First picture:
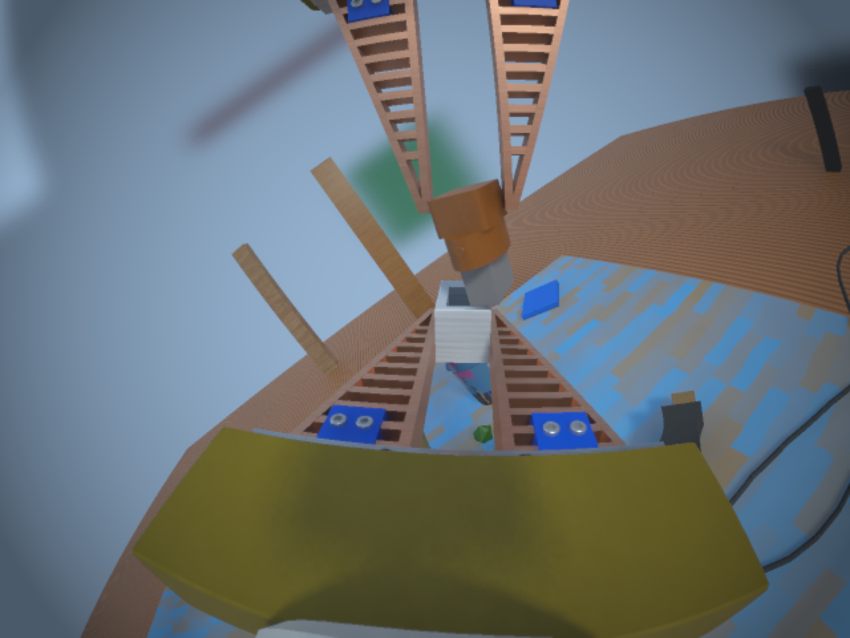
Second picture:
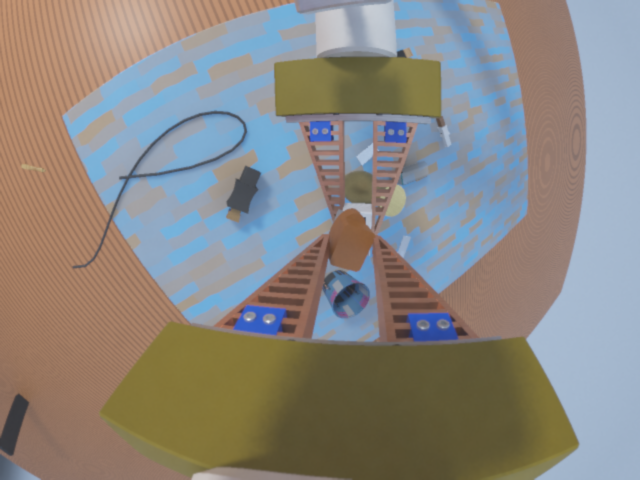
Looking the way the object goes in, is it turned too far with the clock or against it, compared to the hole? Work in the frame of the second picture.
With it

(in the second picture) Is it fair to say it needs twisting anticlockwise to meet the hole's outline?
Yes

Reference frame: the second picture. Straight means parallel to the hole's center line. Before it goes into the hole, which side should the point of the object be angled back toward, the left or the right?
It should be angled back toward the right.

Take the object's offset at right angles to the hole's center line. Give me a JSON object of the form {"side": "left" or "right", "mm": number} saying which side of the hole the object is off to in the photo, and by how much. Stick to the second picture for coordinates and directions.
{"side": "left", "mm": 15.4}

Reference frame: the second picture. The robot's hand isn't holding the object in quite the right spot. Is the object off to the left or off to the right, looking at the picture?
It's off to the left.

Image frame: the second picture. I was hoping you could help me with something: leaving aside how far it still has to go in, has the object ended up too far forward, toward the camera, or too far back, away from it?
forward

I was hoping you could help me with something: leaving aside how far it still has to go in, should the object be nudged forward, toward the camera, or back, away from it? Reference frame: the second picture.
back

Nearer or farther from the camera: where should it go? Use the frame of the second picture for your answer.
farther

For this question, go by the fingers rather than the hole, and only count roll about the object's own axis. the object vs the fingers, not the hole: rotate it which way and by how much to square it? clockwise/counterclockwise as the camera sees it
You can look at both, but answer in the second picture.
counterclockwise, 22°

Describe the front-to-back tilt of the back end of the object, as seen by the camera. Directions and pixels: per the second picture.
Leaning toward the camera

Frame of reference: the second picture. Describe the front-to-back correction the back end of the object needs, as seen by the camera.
Leaning away from the camera

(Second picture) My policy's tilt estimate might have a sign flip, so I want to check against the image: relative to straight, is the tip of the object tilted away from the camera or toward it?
The tip is tilted away from the camera.
